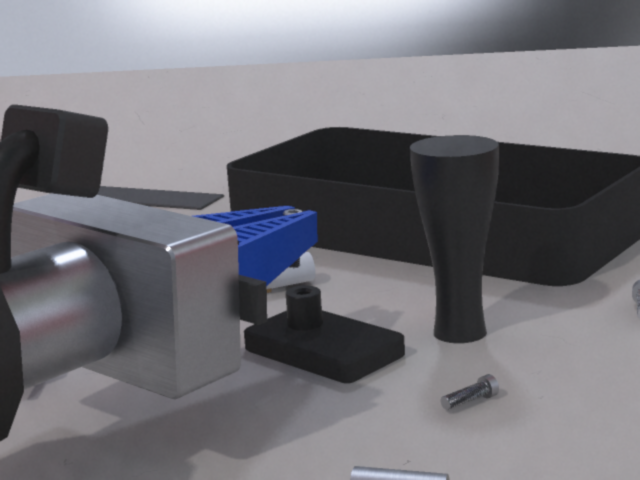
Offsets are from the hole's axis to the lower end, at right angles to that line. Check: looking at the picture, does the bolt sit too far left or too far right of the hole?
Too far left
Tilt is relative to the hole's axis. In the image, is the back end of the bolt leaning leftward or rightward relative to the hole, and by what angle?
Rightward, 3°
